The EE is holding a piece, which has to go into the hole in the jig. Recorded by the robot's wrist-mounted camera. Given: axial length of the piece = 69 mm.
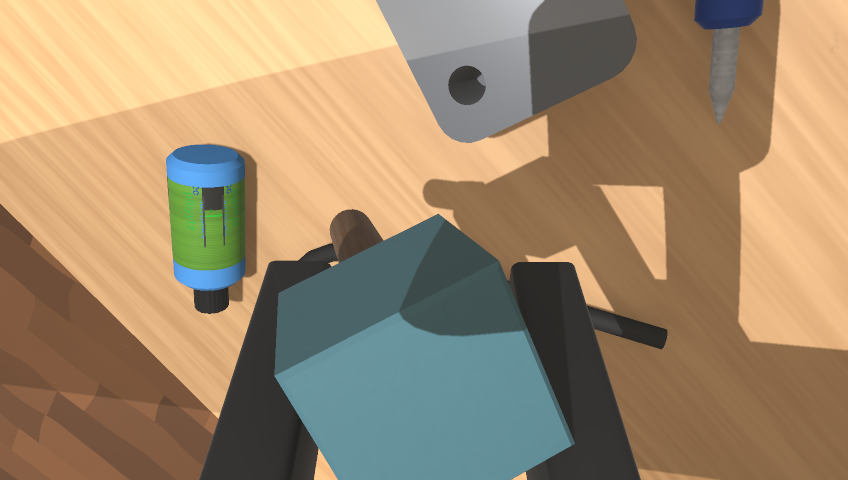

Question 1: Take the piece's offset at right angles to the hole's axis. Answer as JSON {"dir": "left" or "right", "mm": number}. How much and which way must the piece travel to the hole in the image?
{"dir": "right", "mm": 14.8}
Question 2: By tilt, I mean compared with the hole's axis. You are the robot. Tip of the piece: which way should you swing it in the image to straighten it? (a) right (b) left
a
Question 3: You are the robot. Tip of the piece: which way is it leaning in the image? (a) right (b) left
b
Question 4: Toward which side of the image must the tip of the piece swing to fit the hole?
Right
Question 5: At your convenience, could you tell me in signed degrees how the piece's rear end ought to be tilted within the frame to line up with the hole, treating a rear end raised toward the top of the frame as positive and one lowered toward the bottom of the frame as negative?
-9°
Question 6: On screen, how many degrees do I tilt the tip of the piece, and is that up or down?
9°, up
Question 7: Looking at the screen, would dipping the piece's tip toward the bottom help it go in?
No
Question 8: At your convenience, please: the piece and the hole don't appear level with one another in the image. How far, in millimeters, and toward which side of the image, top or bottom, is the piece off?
Toward the bottom, 23.8 mm
